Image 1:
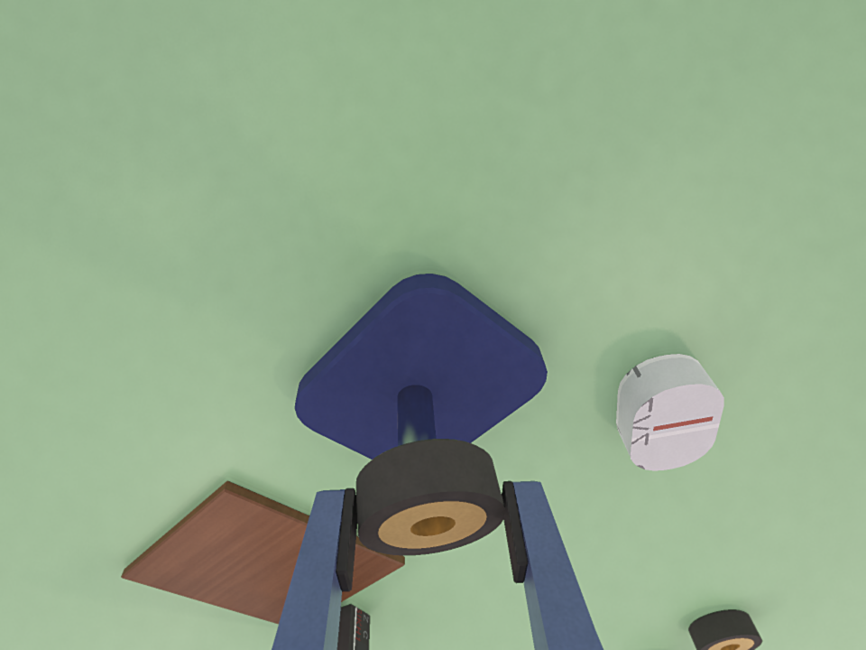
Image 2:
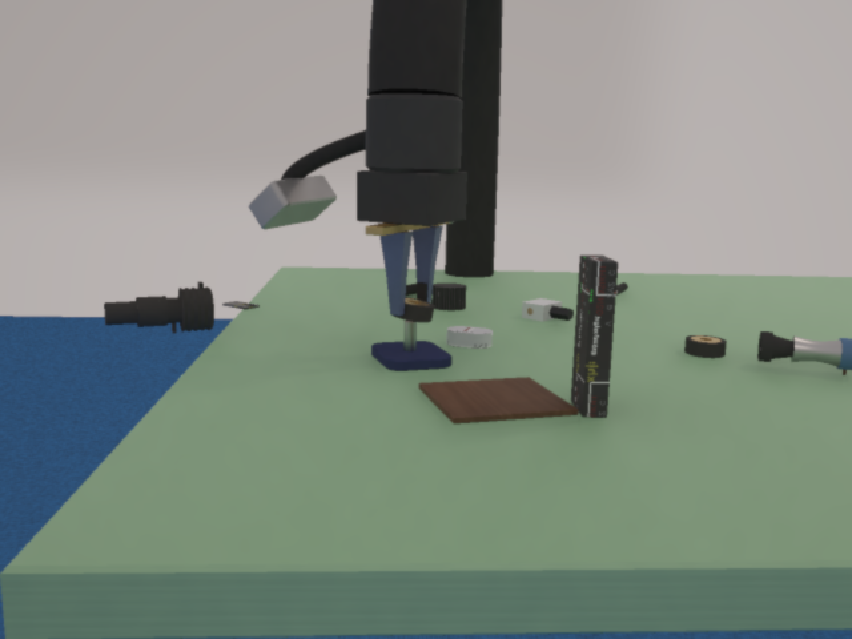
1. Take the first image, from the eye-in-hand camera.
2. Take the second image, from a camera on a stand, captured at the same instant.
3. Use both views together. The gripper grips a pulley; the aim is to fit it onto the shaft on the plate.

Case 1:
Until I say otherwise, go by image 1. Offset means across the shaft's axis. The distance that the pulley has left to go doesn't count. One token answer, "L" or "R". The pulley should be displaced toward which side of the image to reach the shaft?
L
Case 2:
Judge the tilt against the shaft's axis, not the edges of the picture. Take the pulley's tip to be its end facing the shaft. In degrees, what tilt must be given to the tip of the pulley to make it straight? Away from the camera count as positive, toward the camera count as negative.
+9°
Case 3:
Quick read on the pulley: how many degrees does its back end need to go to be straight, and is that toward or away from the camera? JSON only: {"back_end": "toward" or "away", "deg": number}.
{"back_end": "toward", "deg": 9}
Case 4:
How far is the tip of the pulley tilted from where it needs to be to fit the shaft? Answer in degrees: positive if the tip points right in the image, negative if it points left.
-5°
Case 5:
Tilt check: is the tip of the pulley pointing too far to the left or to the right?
left
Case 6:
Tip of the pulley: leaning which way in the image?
Left
